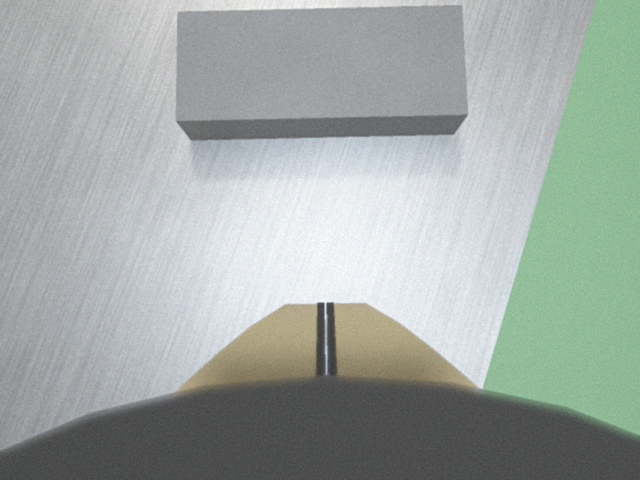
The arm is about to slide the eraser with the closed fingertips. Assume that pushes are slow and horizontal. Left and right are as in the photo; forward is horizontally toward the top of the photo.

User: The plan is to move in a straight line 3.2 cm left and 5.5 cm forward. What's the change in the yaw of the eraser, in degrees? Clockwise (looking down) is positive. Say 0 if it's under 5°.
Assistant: 31
